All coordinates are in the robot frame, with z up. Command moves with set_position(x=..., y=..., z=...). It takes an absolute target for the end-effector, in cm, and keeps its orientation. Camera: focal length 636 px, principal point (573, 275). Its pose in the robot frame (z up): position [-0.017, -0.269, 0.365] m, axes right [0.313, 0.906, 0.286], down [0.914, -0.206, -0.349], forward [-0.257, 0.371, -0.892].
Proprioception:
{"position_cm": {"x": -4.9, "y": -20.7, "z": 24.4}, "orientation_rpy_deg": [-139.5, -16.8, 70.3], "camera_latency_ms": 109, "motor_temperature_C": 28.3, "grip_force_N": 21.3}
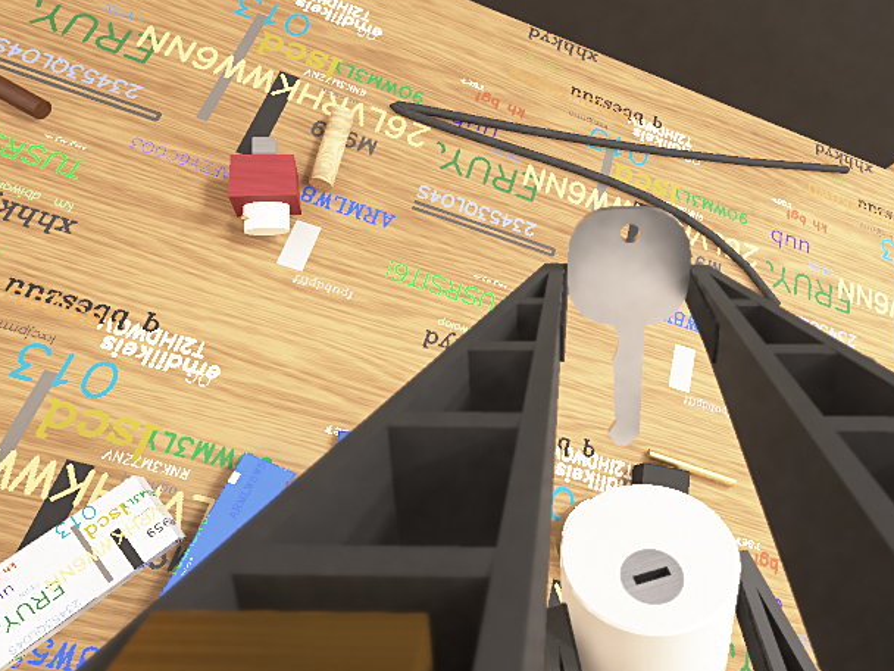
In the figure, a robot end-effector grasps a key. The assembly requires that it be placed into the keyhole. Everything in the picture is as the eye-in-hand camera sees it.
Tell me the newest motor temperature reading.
28.3 C
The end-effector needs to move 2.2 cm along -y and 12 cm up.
set_position(x=-4.9, y=-22.9, z=36.4)
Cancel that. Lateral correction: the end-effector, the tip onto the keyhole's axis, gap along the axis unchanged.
set_position(x=-3.4, y=-21.1, z=25.9)
